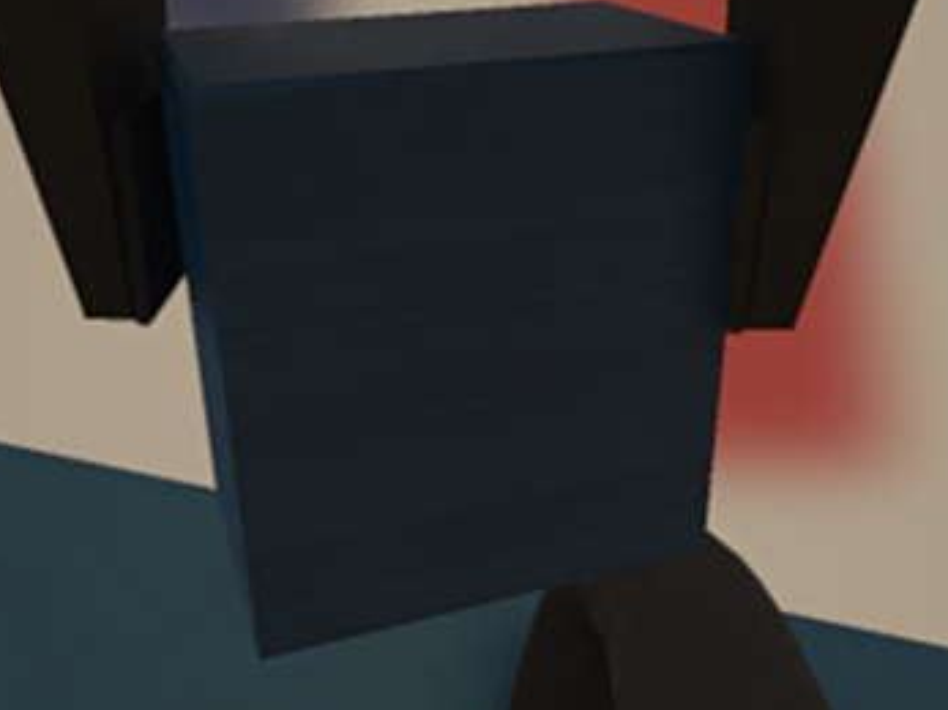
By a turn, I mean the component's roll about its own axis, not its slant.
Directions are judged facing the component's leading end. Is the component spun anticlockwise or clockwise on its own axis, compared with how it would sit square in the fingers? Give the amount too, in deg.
Clockwise, 20°
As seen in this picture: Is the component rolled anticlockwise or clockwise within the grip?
Anticlockwise
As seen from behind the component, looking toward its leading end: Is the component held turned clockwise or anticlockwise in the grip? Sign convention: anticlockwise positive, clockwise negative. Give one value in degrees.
20
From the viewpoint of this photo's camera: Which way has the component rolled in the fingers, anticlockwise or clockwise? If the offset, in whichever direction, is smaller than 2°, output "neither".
Anticlockwise
